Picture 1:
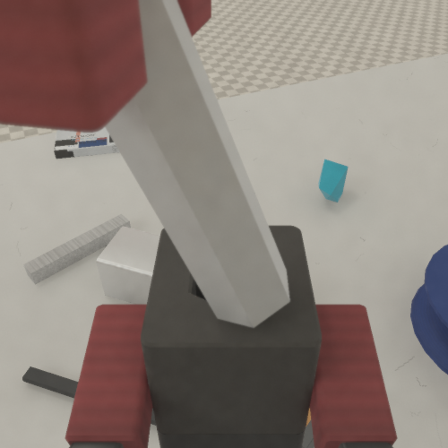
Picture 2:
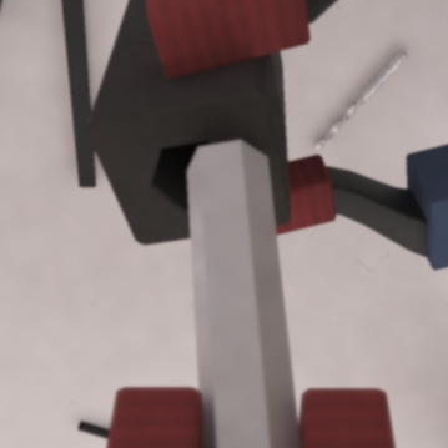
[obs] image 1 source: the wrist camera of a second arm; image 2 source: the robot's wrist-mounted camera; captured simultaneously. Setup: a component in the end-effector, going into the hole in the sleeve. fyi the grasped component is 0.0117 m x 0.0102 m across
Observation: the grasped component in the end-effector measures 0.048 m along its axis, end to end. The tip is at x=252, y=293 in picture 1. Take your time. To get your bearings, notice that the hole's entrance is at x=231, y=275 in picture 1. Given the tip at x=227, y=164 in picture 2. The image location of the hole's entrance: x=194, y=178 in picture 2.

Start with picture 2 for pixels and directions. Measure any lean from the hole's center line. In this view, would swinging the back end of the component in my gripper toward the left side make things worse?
No
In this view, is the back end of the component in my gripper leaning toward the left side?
No
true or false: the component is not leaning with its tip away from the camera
true
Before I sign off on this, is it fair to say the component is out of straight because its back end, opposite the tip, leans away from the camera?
Yes
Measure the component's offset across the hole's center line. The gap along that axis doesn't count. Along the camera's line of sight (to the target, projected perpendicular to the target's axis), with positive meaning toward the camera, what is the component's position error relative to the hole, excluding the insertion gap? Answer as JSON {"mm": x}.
{"mm": 4.6}
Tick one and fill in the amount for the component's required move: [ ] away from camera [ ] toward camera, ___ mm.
Away from camera, 4.6 mm
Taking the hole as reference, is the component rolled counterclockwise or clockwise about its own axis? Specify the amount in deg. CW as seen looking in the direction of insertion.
clockwise, 1°
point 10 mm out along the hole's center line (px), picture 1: x=231, y=222
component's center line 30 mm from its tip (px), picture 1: x=157, y=99
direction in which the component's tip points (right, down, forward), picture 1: [0.34, 0.73, 0.59]
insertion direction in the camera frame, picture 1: [0.00, 0.80, 0.61]
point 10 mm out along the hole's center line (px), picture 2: x=189, y=222
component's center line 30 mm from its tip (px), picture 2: x=244, y=367
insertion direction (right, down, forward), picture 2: [0.00, -0.72, 0.69]
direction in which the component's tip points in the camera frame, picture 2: [-0.09, -0.91, 0.41]
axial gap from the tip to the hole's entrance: 2.0 mm
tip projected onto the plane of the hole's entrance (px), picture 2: x=227, y=156
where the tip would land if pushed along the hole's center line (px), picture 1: x=252, y=303
